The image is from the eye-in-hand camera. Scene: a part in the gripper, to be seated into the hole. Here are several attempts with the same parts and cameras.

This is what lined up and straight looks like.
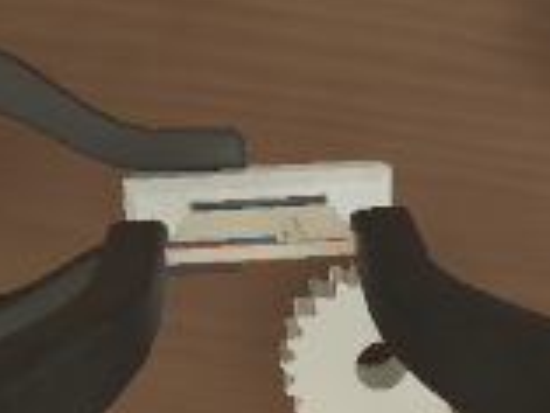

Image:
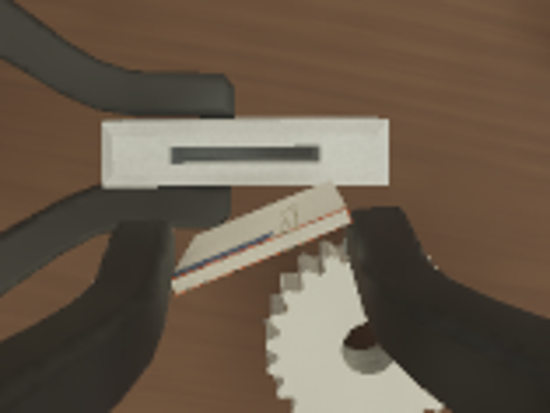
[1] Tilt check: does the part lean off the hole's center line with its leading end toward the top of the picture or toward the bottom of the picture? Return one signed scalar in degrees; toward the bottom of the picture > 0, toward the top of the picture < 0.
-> -0.3
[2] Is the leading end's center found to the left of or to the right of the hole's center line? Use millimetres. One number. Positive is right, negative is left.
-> 3.4
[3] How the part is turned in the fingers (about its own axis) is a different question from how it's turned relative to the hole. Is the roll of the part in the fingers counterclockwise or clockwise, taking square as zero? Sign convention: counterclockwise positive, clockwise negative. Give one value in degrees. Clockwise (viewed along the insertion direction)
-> 19.8
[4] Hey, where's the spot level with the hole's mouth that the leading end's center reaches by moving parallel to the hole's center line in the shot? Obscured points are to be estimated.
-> (265, 213)
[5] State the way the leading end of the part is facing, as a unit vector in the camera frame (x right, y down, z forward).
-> [0.02, -0.13, 0.99]

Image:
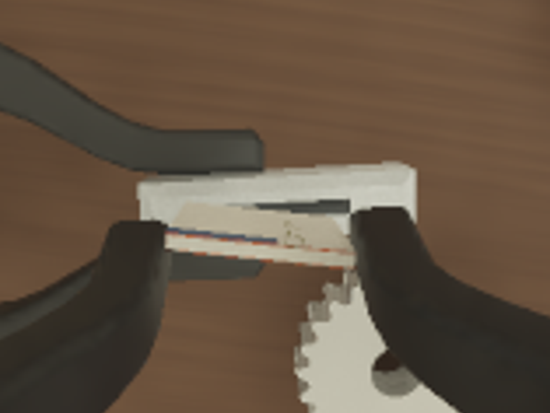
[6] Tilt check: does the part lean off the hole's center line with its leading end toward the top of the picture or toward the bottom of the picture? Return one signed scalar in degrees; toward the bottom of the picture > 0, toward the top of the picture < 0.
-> 0.4
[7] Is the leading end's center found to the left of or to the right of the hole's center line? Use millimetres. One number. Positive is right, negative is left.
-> -3.5
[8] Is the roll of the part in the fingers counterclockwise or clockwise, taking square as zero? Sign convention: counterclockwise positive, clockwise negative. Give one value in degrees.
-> -9.3
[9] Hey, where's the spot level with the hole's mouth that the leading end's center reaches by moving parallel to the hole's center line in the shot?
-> (258, 210)
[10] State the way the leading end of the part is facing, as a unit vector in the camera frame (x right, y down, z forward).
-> [-0.02, -0.12, 0.99]

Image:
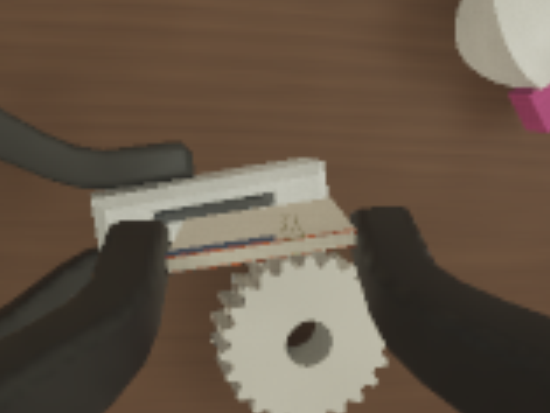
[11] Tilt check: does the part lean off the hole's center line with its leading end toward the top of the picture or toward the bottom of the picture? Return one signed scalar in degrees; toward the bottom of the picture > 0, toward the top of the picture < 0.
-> -0.8
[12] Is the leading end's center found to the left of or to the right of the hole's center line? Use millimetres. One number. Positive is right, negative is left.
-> 2.3
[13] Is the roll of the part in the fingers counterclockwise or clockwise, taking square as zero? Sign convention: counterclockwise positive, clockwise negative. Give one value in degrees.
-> 5.4
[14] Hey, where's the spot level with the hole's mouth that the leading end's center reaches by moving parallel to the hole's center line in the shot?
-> (227, 196)
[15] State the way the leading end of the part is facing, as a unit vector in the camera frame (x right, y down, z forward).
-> [-0.02, -0.12, 0.99]

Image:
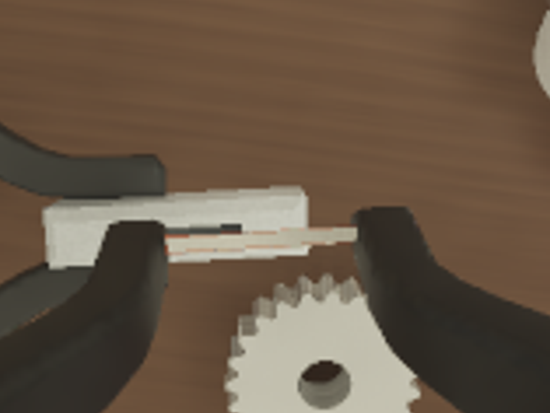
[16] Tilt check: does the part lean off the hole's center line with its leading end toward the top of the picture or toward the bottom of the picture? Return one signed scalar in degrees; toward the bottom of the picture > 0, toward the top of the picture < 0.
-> 11.3
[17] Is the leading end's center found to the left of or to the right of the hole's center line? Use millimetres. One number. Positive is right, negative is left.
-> 13.6
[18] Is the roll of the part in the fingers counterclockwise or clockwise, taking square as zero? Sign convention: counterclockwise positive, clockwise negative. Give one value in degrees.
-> 0.4
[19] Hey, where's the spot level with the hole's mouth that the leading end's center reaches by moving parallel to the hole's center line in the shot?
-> (249, 232)
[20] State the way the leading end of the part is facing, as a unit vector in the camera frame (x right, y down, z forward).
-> [-0.08, 0.07, 0.99]

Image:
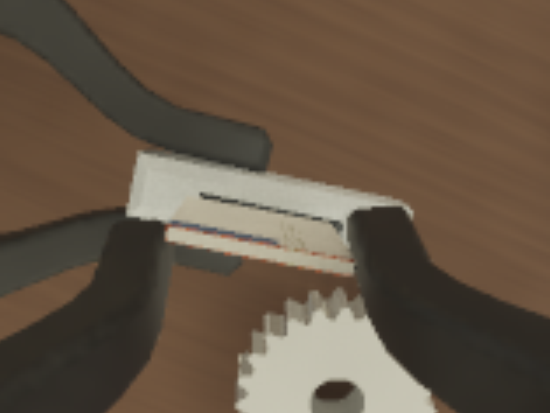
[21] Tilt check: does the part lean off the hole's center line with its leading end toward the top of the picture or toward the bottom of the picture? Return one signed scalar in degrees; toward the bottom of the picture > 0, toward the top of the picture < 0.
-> 0.3
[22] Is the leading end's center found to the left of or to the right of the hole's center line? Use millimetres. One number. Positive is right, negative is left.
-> -2.1
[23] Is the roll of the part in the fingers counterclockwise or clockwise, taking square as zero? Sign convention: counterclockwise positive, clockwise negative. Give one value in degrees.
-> -14.3
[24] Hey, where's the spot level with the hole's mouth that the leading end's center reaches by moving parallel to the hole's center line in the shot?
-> (258, 213)
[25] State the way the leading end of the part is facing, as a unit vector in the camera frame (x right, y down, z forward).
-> [-0.02, -0.11, 0.99]
